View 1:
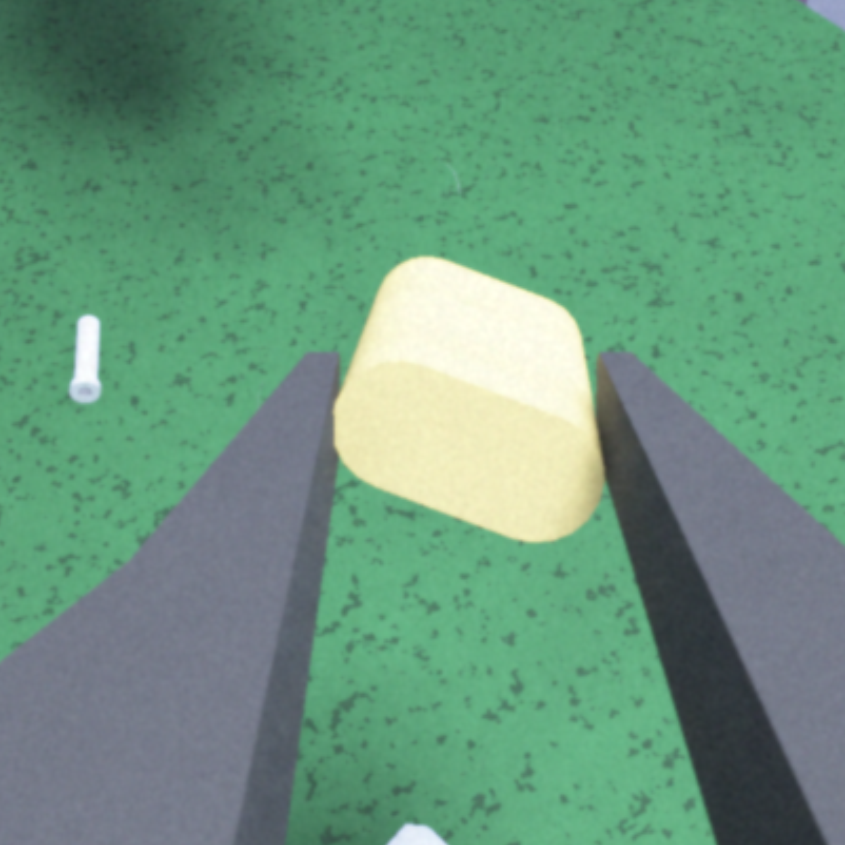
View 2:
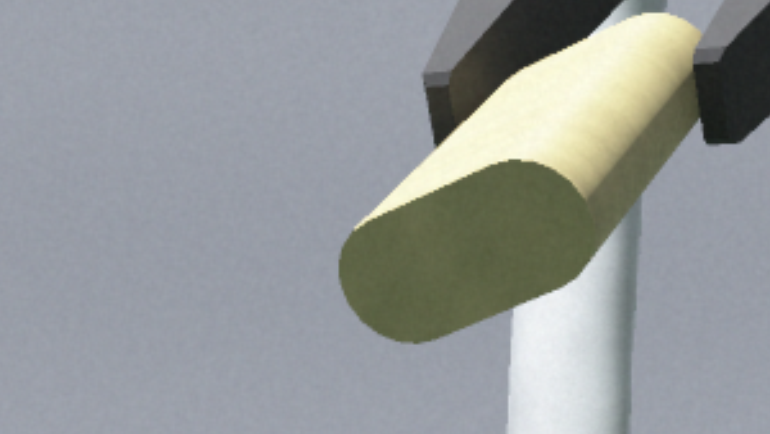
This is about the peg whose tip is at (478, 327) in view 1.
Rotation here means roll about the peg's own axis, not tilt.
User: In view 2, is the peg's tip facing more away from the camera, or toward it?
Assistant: toward
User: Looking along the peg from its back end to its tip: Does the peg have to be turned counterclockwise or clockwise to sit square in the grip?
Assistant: counterclockwise
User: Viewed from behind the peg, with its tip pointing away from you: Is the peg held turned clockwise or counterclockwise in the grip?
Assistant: clockwise
